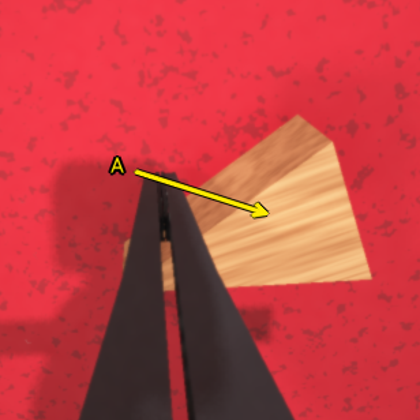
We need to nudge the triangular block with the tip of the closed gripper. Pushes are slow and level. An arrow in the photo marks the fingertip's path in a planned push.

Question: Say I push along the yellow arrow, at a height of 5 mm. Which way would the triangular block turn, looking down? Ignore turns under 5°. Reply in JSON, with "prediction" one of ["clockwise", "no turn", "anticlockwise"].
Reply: {"prediction": "anticlockwise"}
